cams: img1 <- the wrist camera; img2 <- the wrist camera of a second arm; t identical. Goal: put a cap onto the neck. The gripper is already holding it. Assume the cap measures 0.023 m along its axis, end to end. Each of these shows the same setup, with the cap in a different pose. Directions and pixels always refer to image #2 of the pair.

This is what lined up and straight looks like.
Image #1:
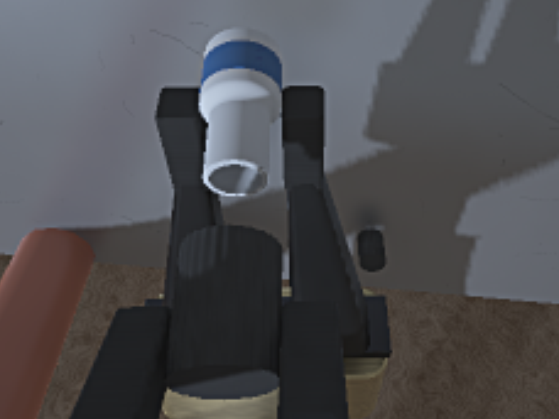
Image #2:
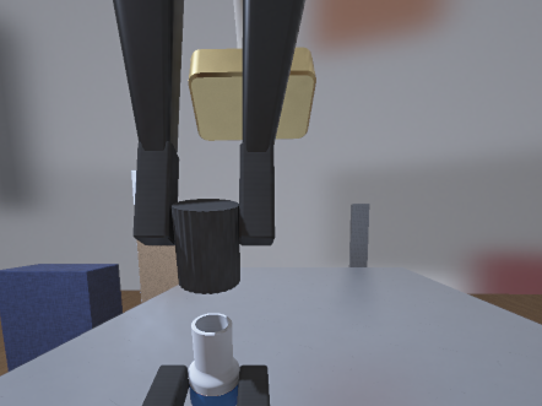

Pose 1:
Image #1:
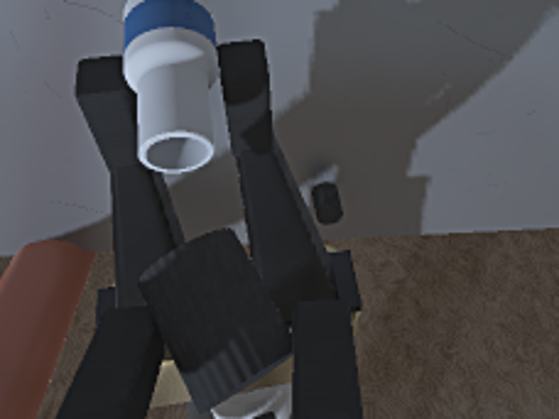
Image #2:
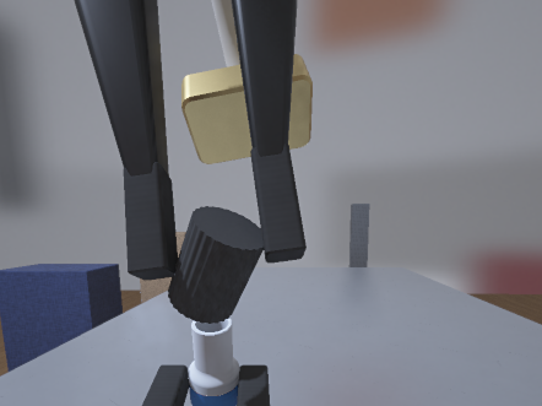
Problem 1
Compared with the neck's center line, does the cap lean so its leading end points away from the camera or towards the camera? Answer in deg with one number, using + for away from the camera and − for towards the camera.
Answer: 14
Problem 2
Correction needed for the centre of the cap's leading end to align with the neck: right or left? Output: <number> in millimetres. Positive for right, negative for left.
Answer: 2
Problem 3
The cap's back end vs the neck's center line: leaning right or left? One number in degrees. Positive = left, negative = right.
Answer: -20
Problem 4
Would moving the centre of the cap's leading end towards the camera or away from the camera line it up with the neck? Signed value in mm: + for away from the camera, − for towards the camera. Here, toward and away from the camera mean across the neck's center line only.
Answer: 10
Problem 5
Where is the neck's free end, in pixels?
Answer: [211, 323]

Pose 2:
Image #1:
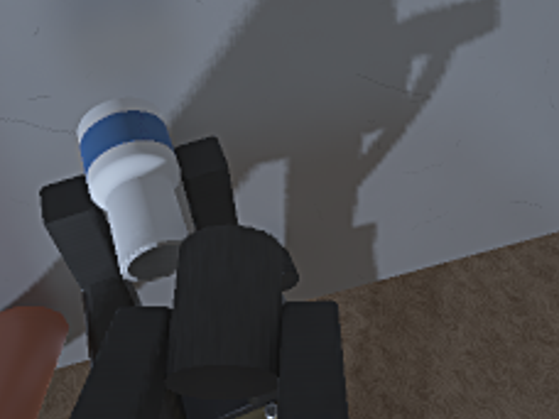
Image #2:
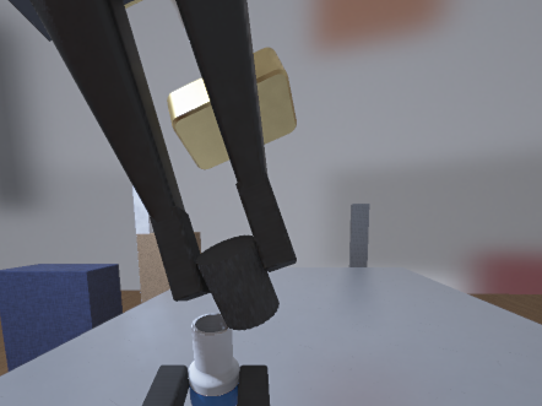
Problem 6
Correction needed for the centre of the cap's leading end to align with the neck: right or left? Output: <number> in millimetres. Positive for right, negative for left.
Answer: -13
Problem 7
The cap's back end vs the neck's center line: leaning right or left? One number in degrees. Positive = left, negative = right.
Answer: 21
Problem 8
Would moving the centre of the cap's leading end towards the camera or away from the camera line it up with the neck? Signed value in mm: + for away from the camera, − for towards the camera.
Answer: 0
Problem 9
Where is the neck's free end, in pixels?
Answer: [211, 323]

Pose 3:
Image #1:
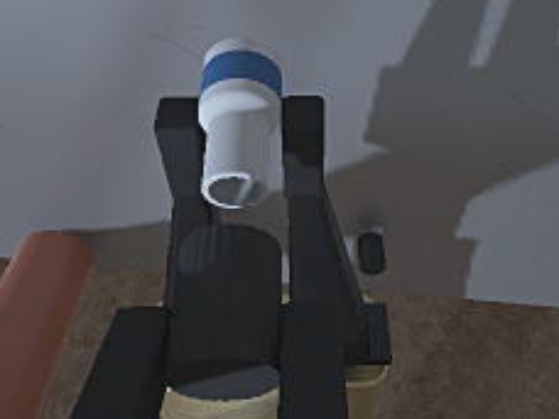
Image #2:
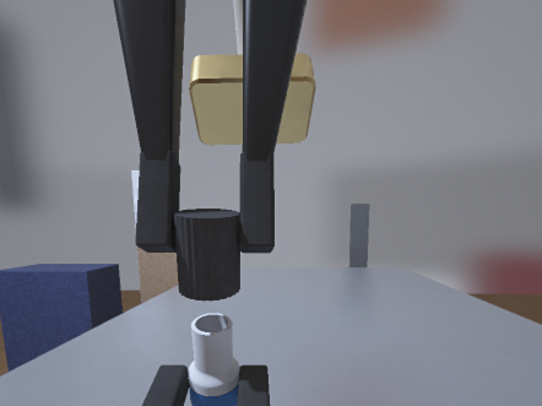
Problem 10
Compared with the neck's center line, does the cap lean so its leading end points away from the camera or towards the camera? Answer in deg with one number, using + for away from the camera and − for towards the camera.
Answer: -4
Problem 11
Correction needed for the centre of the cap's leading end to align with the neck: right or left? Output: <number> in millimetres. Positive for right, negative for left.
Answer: 0
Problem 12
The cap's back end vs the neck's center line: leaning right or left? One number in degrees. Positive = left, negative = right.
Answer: -1
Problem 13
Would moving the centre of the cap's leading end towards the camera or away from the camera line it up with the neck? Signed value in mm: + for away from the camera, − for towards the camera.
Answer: 0
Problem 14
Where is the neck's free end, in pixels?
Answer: [211, 323]

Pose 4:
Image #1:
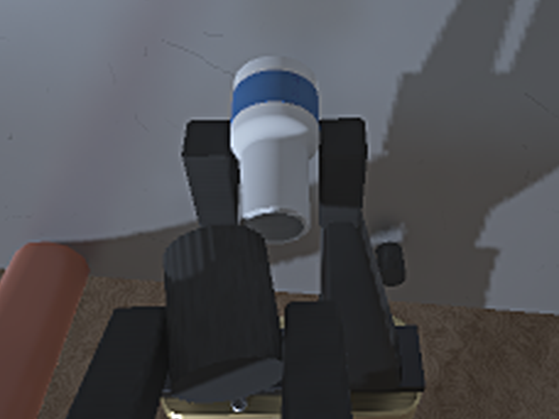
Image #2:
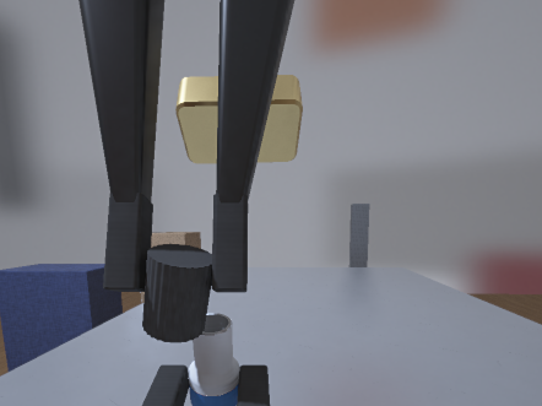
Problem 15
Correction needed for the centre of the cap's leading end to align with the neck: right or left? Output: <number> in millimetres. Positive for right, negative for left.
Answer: 11
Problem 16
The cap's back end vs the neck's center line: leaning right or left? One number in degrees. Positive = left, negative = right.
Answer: -10
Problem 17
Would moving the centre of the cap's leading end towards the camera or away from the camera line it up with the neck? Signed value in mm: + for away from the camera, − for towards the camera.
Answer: 2
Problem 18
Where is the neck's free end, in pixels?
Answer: [211, 323]

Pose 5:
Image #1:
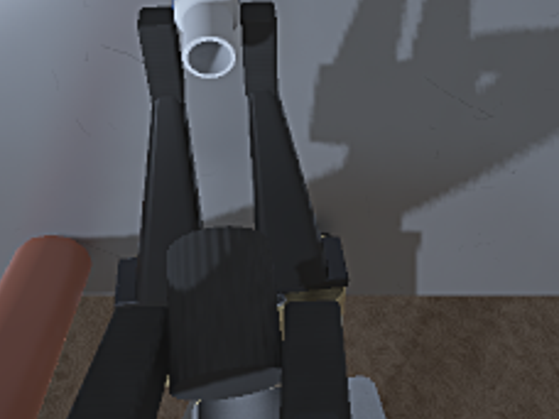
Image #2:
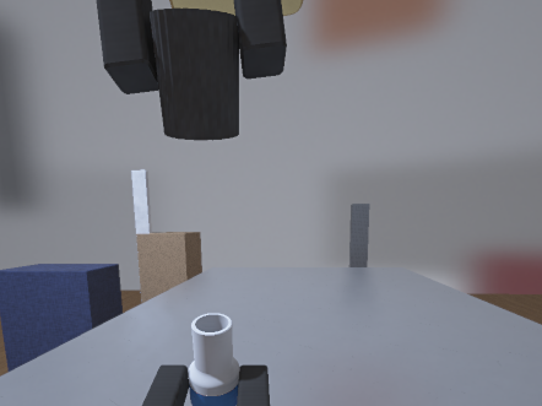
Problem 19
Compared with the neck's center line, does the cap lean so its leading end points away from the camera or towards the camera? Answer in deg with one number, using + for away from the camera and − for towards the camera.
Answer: 10
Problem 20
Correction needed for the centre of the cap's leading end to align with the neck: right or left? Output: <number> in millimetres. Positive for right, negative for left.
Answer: 0
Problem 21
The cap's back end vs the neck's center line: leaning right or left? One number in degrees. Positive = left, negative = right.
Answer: 1
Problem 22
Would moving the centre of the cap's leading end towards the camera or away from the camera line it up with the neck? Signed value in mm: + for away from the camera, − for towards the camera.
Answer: 0
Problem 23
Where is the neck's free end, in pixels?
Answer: [211, 323]
